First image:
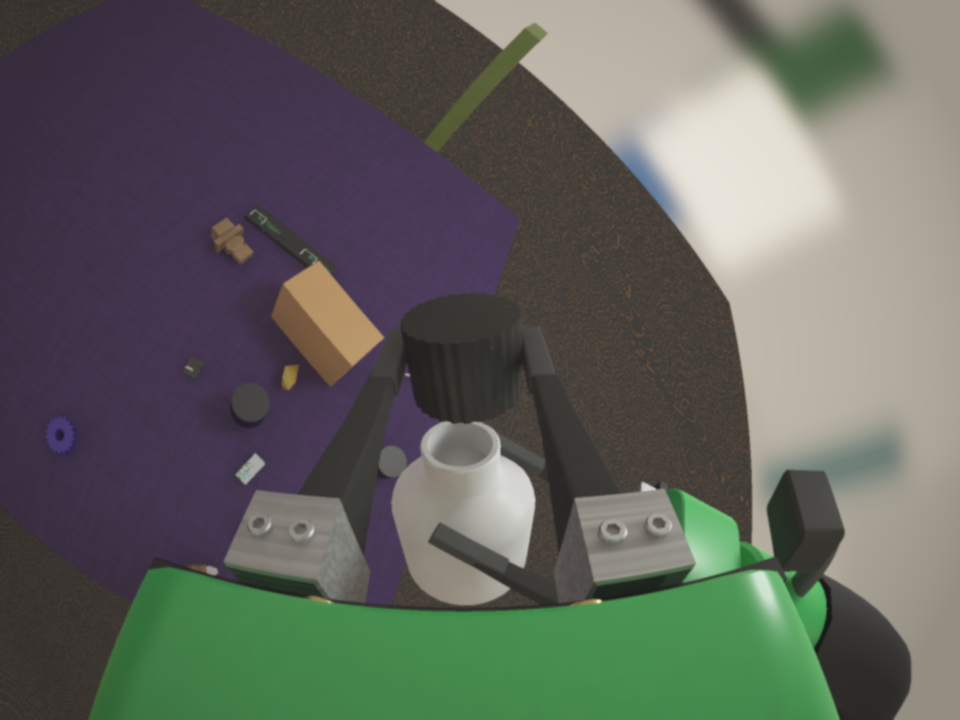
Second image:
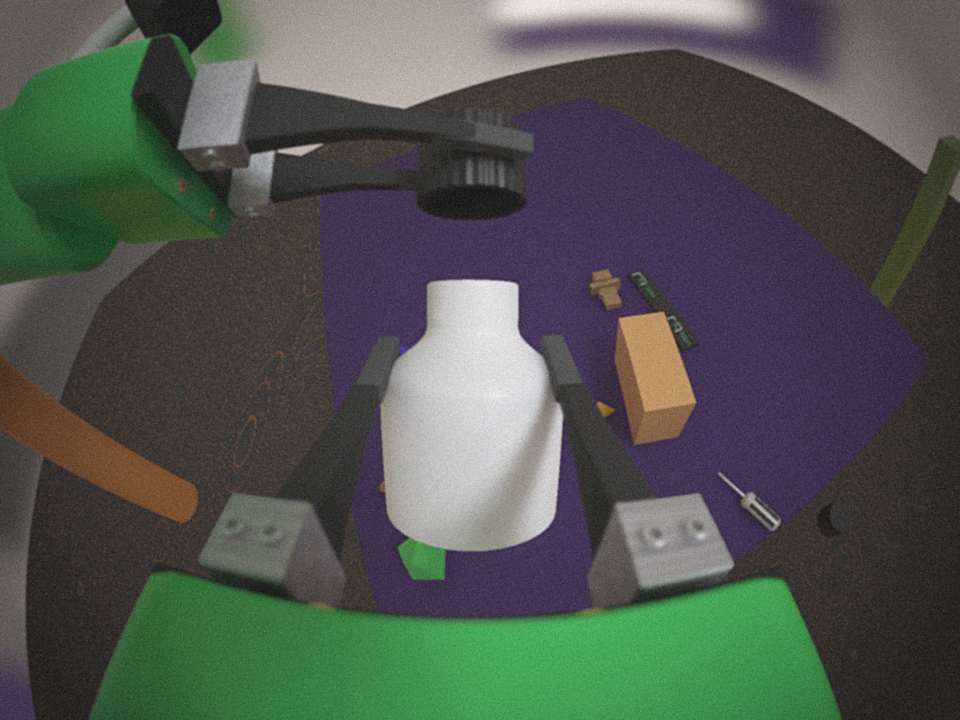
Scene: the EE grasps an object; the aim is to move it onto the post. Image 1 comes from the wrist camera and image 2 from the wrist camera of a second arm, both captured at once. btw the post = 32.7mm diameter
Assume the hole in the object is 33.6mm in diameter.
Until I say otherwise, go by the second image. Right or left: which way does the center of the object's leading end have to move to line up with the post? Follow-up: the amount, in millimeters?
0.9 mm right
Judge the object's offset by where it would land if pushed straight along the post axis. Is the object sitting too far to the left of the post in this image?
Yes
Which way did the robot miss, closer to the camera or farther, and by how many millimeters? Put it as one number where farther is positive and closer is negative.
-4.4 mm
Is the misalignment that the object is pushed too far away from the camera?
No
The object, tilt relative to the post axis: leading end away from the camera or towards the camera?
Towards
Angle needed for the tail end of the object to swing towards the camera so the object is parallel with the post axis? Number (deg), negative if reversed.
+3.7
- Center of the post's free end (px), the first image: [460, 443]
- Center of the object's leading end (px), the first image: [468, 388]
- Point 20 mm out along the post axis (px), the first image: [458, 404]
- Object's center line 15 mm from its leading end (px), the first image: [464, 352]
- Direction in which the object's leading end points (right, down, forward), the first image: [0.07, 0.86, 0.51]
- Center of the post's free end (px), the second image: [472, 284]
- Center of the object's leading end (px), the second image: [471, 204]
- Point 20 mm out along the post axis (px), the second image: [473, 230]
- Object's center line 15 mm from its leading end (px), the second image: [471, 167]
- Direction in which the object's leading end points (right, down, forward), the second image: [0.01, 1.00, 0.05]
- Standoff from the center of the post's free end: 28.7 mm
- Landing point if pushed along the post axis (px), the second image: [470, 283]
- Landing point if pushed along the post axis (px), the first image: [469, 446]
